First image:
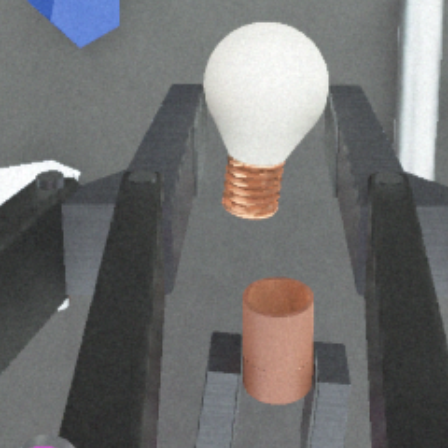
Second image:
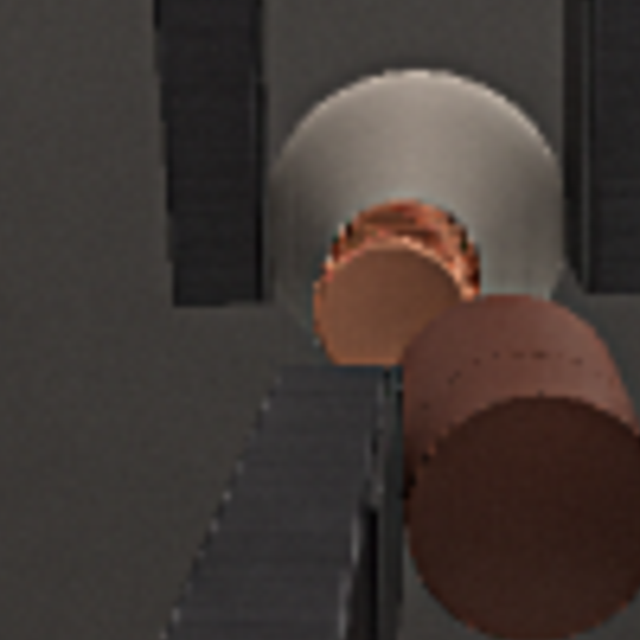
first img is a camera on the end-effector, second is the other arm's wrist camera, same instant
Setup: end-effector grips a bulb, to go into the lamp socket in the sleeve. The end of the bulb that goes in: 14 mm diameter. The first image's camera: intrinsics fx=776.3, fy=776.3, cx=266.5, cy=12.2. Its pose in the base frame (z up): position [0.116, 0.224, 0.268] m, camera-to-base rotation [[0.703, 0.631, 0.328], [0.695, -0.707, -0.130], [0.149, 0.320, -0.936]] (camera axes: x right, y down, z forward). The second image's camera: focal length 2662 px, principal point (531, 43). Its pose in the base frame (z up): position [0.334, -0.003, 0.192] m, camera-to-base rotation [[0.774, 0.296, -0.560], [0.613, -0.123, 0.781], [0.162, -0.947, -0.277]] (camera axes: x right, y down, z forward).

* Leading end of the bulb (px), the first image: (249, 206)
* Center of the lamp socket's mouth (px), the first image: (278, 296)
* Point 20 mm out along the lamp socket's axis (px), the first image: (279, 222)
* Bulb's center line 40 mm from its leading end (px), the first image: (271, 49)
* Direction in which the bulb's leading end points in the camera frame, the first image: [-0.13, 0.97, 0.22]
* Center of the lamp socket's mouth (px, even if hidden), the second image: (504, 406)
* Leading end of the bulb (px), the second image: (392, 318)
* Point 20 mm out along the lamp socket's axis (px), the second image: (482, 330)
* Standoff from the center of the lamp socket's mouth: 24.3 mm
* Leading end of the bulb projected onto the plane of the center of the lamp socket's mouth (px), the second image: (409, 409)
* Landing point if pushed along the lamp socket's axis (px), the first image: (249, 296)
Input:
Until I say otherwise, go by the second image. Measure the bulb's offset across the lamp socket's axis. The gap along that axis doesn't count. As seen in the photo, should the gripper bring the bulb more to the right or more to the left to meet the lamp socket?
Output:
It should bring it more to the right.
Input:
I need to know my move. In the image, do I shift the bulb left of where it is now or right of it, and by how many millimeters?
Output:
Right of it, 7.1 mm
